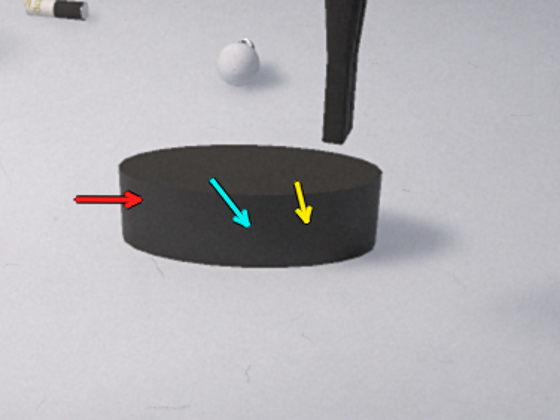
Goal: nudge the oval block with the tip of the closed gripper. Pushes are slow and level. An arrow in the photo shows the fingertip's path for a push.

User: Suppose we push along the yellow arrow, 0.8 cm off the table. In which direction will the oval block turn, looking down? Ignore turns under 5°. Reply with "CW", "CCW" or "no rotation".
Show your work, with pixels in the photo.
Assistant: The push goes from (297, 183) to (306, 221).
In the photo, it goes mostly down.
The center of mass is at (247, 204). Projected to the push's height, it's at (247, 223).
The push's line passes right of the center of mass.
Pushing down, right of the center of mass, turns it clockwise.
Answer: CW
